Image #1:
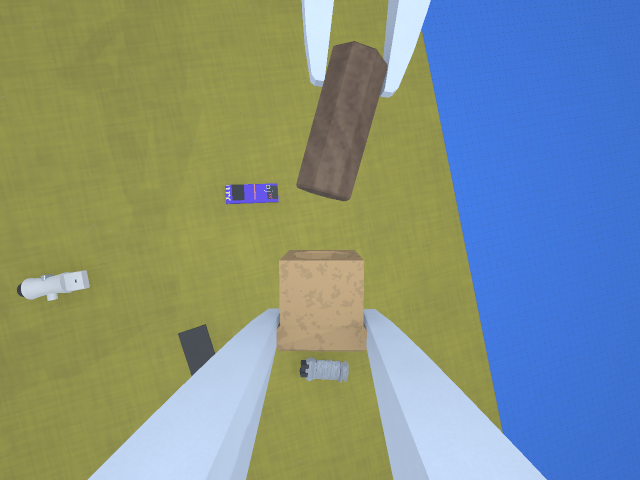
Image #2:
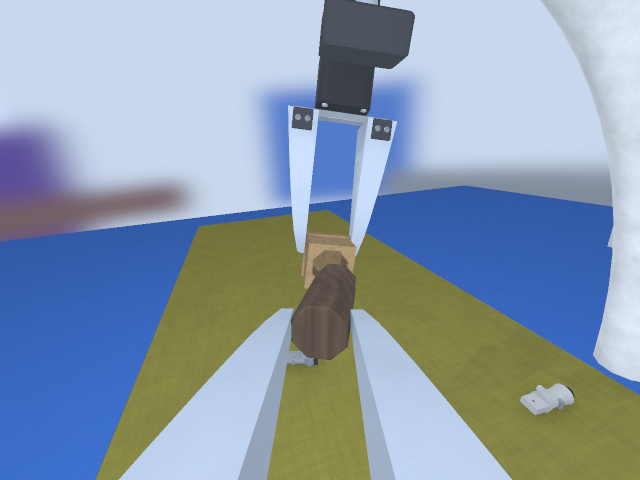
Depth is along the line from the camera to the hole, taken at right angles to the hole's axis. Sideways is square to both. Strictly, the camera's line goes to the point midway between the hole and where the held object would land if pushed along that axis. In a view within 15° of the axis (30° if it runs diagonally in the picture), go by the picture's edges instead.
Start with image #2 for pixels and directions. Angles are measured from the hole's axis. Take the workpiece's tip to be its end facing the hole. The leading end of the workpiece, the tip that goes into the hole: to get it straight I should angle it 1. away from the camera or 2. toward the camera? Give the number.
2

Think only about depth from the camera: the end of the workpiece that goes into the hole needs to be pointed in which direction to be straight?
Toward the camera

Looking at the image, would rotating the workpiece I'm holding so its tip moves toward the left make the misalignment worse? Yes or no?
No
